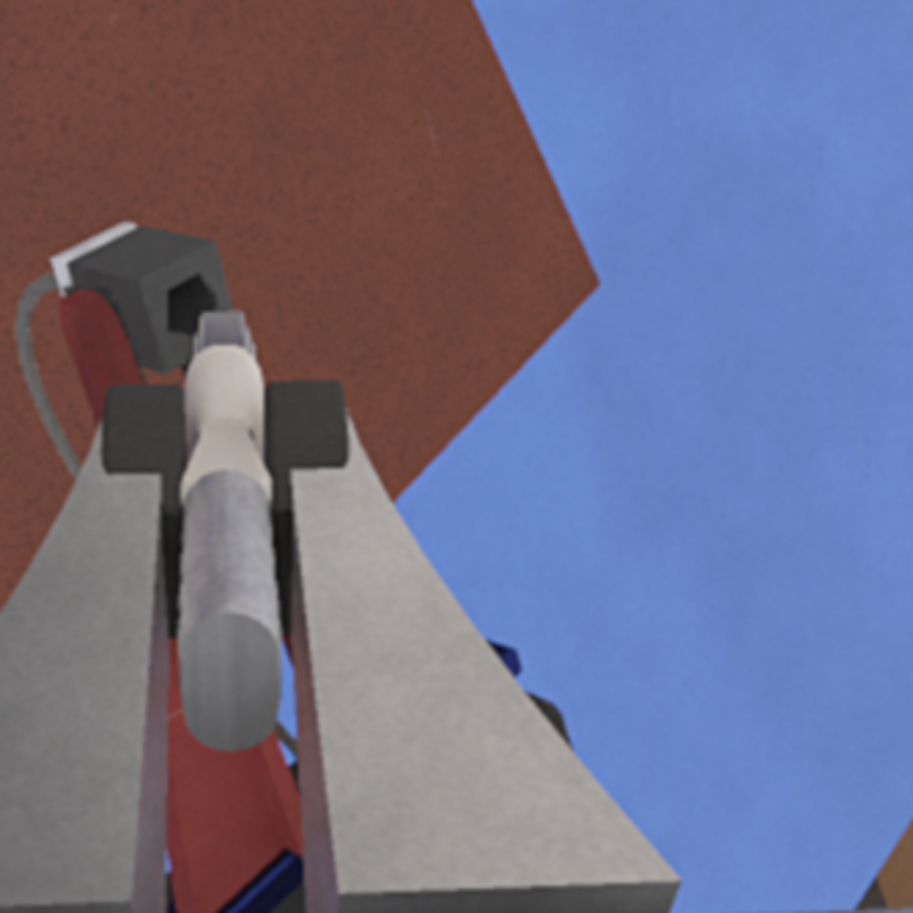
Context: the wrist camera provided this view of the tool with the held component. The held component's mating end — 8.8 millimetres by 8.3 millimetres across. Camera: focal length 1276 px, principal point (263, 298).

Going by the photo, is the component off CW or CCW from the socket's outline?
It's off 13° CW.

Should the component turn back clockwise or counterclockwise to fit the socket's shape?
counterclockwise

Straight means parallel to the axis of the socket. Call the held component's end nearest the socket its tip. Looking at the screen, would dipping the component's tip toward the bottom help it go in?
Yes

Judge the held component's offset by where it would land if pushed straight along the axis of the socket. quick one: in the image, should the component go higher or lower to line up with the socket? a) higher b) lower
a

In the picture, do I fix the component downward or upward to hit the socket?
Fix it upward in the picture.

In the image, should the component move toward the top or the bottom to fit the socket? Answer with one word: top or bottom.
top

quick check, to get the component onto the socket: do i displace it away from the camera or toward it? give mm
toward the camera, 1.8 mm

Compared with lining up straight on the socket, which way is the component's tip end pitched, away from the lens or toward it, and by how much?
Away from the lens, 36°
